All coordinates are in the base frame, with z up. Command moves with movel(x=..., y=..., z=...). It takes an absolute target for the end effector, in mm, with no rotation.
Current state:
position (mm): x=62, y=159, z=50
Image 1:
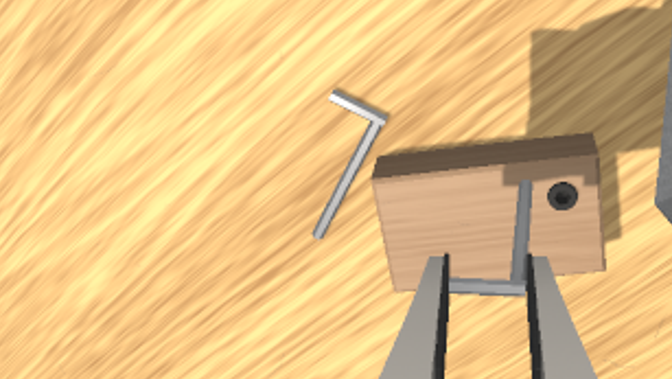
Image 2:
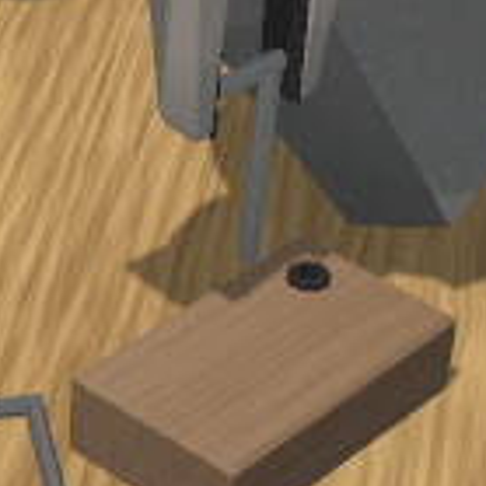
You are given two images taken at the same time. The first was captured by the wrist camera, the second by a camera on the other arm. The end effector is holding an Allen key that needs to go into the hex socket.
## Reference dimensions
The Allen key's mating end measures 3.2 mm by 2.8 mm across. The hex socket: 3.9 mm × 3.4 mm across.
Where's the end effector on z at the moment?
50 mm
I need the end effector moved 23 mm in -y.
movel(x=62, y=136, z=50)
